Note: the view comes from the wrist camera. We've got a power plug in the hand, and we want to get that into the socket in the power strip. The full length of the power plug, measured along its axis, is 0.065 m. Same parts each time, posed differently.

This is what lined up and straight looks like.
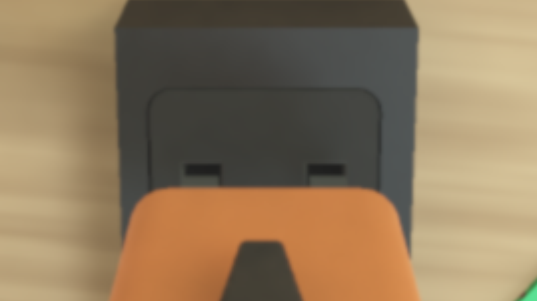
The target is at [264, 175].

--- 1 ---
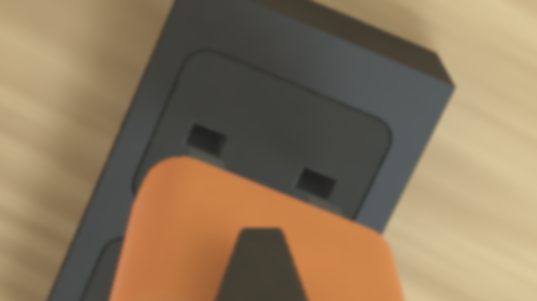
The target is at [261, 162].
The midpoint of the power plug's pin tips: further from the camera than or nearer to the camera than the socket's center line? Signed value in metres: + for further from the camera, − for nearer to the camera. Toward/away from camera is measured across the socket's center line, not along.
0.0001

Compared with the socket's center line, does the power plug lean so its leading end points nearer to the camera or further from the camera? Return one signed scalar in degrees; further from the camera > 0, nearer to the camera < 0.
0

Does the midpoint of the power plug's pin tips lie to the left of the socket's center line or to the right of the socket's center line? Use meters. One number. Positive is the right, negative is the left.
0.0000

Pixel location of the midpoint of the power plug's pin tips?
[262, 188]

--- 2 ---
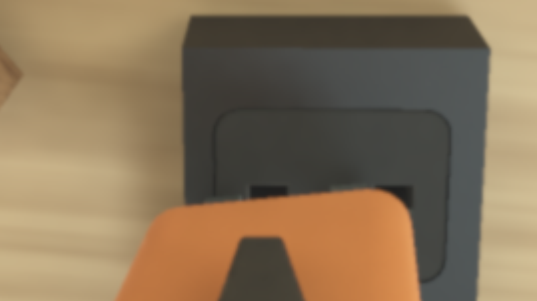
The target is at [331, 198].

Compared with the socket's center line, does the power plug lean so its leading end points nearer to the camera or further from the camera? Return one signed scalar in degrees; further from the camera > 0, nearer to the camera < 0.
3

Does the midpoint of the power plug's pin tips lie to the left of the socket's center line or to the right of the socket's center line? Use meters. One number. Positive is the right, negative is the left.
-0.0077

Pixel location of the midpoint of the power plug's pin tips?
[287, 200]

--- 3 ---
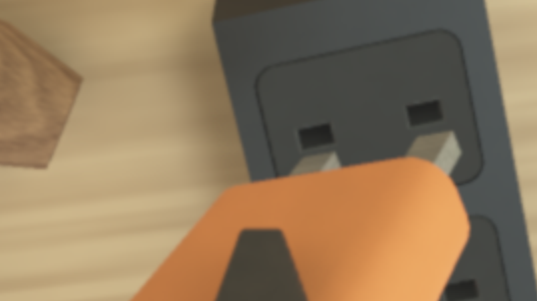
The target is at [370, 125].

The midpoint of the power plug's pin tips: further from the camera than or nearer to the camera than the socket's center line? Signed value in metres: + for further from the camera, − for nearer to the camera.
-0.0073

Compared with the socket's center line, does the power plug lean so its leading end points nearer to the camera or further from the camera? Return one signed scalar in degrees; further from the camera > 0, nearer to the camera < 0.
-3

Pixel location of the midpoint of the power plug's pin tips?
[380, 153]

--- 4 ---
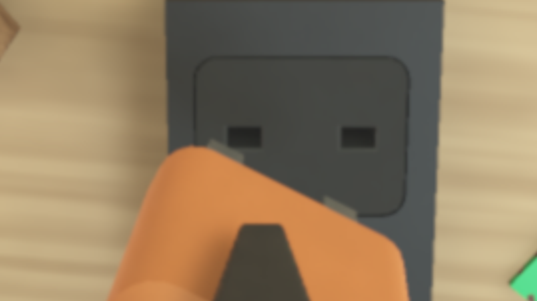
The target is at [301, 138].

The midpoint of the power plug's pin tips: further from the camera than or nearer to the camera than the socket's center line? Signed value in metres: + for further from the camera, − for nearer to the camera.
-0.0003

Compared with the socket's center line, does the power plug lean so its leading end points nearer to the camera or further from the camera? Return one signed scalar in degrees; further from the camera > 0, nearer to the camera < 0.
0

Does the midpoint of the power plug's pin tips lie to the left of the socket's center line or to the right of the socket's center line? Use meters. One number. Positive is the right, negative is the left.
-0.0046

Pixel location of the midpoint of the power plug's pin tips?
[279, 183]

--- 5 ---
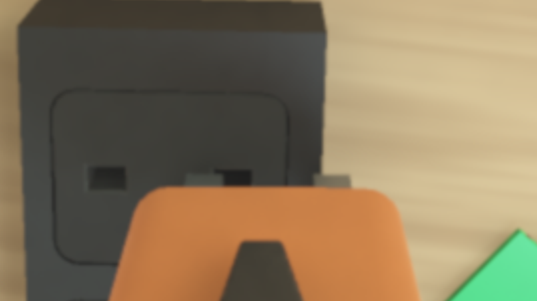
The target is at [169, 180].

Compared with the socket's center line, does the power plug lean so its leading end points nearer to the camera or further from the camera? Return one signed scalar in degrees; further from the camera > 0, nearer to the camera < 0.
0

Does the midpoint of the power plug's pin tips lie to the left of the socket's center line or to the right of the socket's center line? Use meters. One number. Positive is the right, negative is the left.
0.0172

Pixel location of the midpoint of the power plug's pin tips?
[268, 183]

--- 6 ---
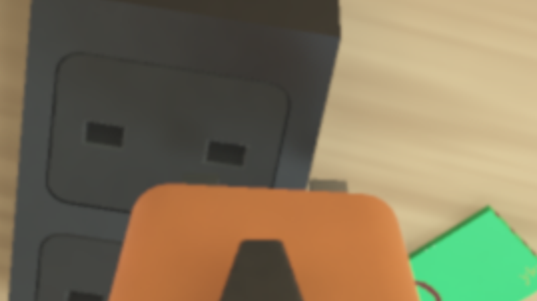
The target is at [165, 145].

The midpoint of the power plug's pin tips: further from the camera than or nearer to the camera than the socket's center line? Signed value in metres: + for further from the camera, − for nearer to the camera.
0.0011

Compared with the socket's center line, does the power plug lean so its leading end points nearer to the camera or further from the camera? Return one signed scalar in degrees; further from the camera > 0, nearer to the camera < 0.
14

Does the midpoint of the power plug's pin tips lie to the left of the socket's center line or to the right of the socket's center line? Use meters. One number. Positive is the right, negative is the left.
0.0182

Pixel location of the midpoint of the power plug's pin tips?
[264, 185]

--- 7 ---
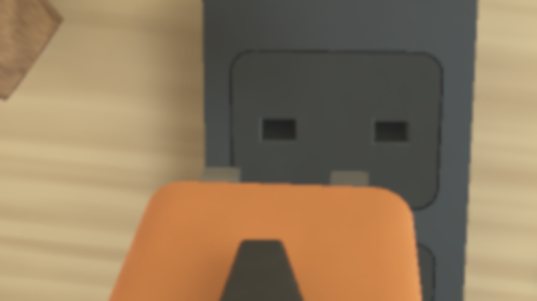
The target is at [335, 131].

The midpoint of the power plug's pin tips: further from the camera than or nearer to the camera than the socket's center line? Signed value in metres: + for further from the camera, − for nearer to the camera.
-0.0009

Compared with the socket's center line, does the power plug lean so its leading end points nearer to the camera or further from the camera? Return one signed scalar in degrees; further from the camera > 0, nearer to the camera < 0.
-1

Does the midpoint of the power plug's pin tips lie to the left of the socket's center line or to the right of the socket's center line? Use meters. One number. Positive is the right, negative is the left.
-0.0089

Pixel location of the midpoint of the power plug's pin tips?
[285, 178]
